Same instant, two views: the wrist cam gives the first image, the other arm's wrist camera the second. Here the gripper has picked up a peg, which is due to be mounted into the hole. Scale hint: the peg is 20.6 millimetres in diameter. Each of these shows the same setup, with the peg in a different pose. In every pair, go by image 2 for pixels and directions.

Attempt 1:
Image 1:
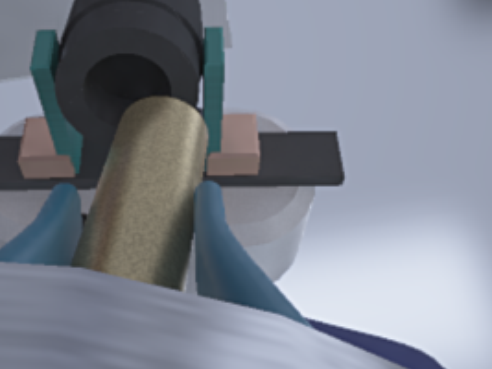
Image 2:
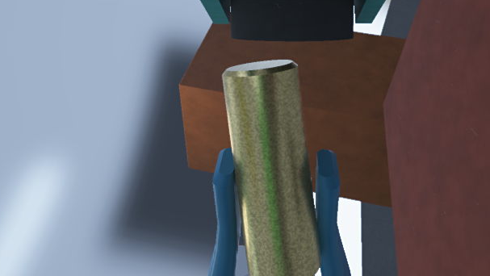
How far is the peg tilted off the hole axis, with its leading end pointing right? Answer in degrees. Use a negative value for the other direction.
-7
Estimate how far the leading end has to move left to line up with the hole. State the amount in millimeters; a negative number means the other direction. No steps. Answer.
-9.0
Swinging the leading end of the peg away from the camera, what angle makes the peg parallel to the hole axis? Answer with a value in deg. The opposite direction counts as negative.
-1
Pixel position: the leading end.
(259, 65)
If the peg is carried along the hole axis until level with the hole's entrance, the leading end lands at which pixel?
(259, 38)
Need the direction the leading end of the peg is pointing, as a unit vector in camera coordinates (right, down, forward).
[-0.12, -0.99, -0.06]

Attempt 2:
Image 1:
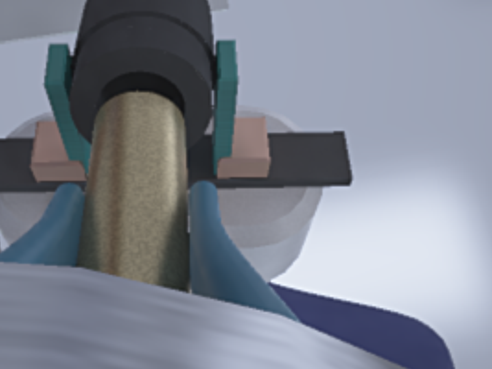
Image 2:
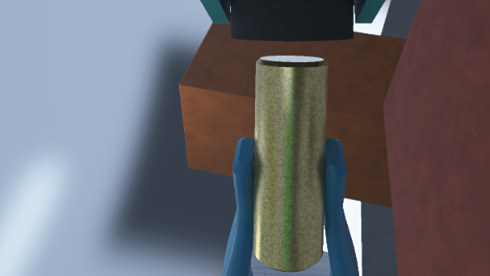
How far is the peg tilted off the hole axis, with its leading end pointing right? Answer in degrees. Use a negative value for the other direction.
+1
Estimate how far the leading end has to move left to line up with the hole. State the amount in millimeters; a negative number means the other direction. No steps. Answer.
+0.1
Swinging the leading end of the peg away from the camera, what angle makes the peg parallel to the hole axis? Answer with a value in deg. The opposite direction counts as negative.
-1
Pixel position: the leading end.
(291, 58)
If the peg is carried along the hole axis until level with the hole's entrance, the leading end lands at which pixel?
(292, 37)
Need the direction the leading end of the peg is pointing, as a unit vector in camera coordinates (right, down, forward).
[0.02, -1.00, -0.06]

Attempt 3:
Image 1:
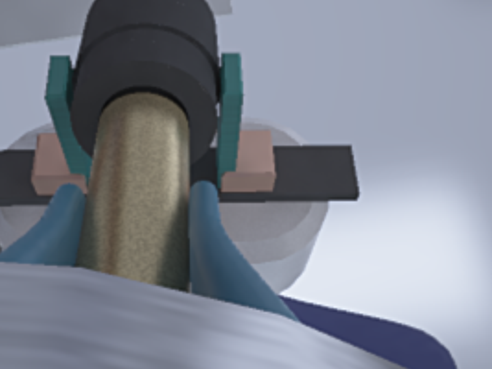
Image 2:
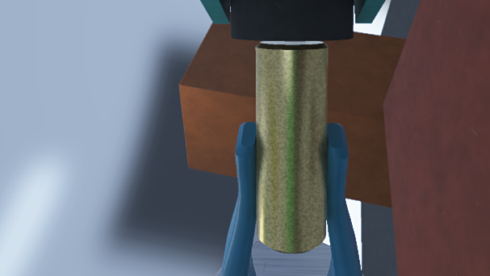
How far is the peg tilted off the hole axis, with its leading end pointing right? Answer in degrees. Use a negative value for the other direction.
0
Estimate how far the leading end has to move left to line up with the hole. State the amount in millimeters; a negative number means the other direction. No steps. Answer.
0.0
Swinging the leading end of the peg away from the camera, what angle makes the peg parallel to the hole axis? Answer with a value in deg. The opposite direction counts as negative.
0
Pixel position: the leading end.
(291, 42)
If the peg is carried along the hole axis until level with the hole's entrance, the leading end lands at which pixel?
(291, 37)
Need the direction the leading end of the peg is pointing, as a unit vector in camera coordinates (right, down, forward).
[0.00, -1.00, -0.07]
